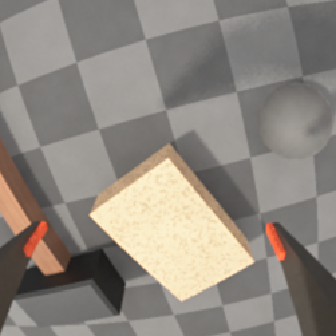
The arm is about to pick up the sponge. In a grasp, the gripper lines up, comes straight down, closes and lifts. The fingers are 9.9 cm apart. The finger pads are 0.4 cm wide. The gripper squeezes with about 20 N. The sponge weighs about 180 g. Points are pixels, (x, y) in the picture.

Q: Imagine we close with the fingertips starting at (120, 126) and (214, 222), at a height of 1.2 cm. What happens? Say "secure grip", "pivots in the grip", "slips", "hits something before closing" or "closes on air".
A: hits something before closing
